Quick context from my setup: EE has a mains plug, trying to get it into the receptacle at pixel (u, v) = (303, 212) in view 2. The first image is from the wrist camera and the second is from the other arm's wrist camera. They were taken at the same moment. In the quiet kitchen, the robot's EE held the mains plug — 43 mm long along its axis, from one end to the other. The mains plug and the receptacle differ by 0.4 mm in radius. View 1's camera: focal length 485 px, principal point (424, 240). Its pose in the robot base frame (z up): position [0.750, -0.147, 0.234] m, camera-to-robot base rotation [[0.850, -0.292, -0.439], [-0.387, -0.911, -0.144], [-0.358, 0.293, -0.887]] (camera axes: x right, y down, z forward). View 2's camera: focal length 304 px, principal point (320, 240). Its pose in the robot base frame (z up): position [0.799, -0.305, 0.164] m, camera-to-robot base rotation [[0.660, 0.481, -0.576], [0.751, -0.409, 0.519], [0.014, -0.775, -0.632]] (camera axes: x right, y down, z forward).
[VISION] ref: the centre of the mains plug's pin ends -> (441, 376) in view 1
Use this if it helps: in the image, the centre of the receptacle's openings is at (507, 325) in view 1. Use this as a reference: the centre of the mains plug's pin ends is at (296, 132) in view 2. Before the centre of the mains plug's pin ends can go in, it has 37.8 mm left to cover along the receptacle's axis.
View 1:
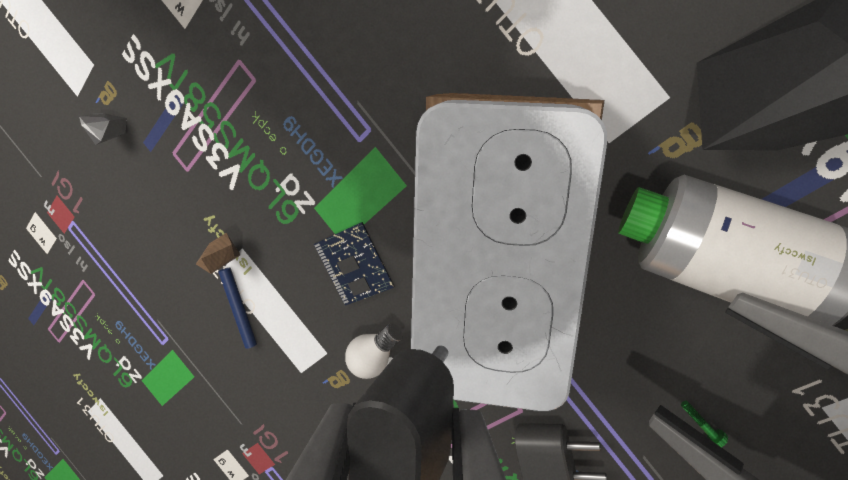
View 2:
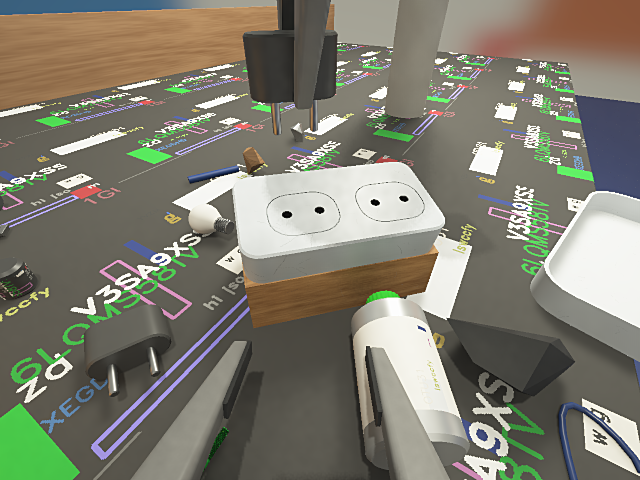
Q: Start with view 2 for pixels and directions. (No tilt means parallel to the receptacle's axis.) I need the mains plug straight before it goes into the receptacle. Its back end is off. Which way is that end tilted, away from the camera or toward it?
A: Away from the camera.
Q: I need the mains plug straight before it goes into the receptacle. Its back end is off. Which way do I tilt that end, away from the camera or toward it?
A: Toward the camera.
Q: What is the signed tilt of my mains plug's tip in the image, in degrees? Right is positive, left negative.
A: 3°
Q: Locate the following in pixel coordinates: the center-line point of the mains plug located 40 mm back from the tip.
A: (291, 39)
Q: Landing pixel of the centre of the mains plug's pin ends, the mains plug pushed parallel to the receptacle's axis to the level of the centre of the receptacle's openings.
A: (295, 188)
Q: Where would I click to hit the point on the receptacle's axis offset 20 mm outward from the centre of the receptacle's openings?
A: (304, 185)
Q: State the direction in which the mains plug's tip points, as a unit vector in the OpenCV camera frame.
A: [0.00, 0.78, 0.63]
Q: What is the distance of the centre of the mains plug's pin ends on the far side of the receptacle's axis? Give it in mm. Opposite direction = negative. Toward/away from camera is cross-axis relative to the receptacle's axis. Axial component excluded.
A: 19.9
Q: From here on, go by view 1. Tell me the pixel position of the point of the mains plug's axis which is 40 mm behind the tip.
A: (386, 466)
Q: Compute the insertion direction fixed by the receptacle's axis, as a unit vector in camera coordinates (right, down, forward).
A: [0.17, -0.32, 0.93]
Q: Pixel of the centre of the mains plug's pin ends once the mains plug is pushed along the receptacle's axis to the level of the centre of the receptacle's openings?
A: (454, 320)
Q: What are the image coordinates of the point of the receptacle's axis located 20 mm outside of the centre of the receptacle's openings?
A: (506, 353)
